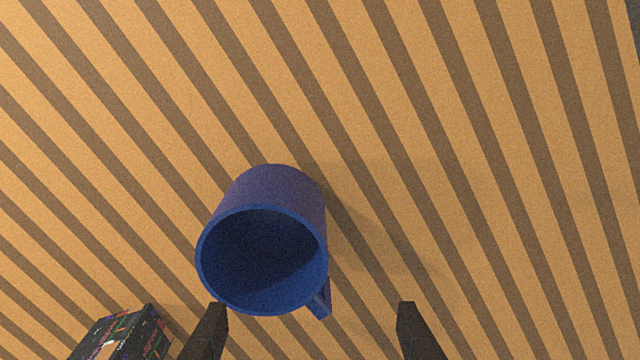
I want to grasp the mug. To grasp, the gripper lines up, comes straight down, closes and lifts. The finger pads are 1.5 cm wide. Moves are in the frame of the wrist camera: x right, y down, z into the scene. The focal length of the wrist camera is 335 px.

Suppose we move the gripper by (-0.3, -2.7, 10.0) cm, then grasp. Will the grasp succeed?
Yes.

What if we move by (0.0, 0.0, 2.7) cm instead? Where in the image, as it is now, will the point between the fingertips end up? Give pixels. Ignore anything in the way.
(313, 296)

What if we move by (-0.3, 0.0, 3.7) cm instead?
(309, 290)

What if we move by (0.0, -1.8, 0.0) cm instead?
(312, 278)

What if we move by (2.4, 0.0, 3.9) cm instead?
(354, 289)

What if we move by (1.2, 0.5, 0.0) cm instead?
(337, 326)

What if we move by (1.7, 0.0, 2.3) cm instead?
(344, 298)
